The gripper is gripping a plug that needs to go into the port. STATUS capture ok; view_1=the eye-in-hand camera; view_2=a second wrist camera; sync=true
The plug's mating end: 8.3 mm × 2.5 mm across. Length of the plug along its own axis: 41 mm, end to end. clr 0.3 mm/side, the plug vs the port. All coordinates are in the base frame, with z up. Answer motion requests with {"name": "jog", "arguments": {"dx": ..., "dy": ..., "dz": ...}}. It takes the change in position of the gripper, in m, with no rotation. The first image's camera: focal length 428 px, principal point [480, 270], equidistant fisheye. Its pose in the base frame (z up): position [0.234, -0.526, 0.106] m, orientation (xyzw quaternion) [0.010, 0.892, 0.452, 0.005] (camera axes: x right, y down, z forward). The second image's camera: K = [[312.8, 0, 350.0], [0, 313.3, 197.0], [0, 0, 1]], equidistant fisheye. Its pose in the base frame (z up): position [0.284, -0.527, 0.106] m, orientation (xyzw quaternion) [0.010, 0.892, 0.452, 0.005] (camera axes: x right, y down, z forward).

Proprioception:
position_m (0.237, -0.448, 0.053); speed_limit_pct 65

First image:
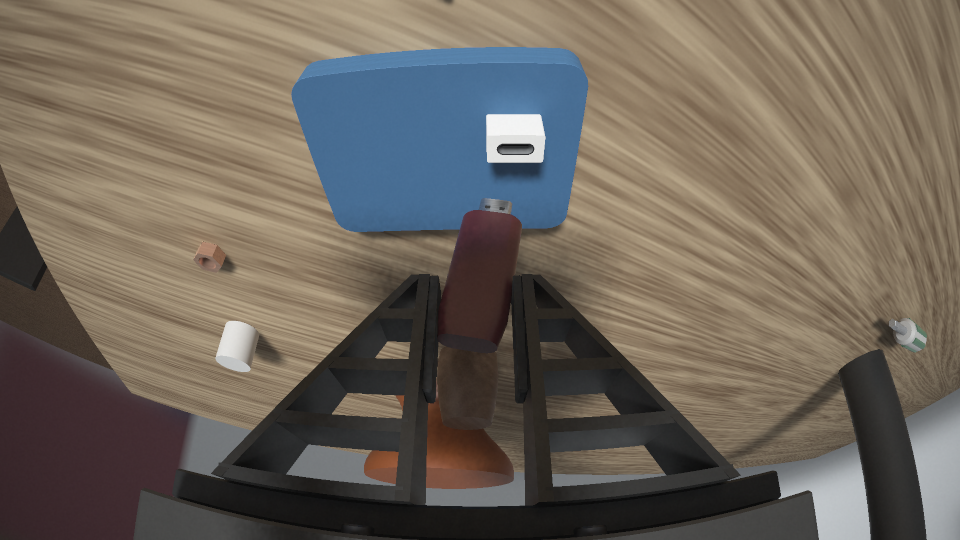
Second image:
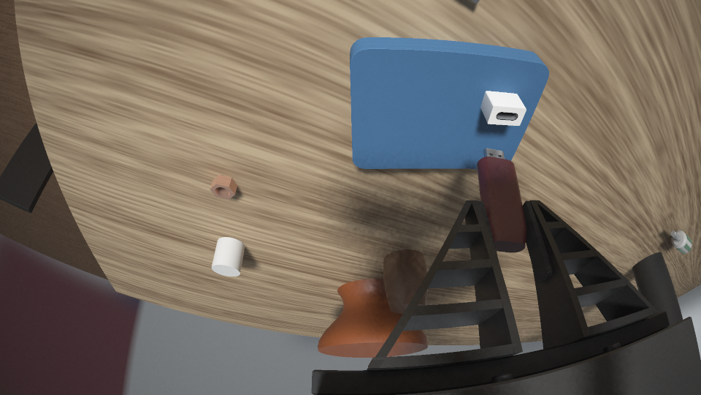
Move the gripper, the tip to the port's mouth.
{"name": "jog", "arguments": {"dx": -0.005, "dy": -0.011, "dz": -0.008}}
